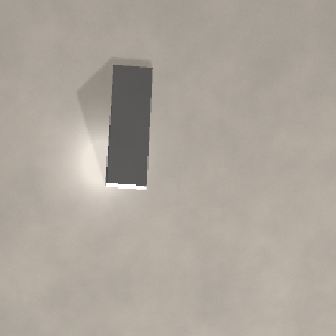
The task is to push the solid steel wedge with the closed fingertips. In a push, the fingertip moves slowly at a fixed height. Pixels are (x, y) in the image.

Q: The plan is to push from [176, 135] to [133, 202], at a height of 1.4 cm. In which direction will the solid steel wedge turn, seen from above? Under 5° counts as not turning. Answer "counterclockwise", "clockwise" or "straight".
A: clockwise
